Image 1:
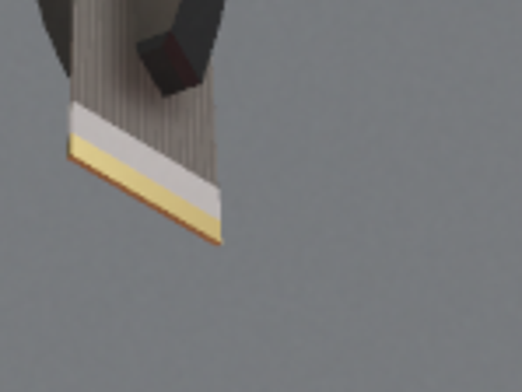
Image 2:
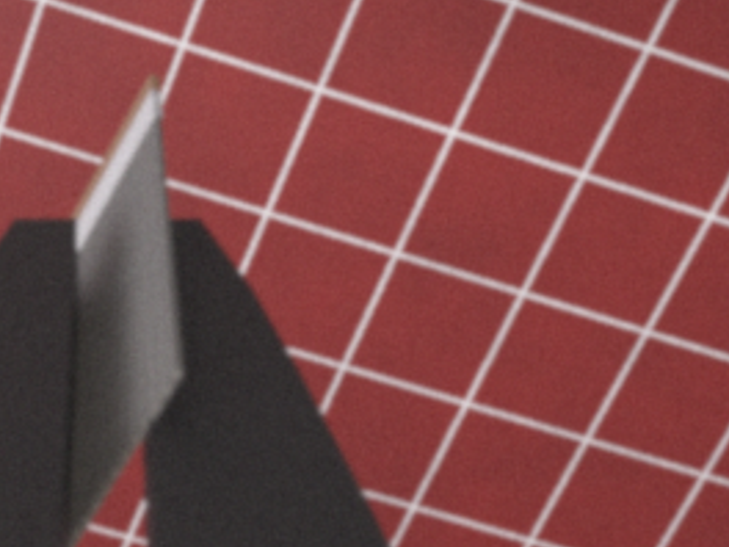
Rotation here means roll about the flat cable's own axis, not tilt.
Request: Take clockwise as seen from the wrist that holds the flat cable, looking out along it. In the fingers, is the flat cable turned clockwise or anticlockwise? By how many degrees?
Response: clockwise, 27.0 degrees

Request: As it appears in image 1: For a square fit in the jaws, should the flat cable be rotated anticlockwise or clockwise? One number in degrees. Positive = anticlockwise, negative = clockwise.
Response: -27.0
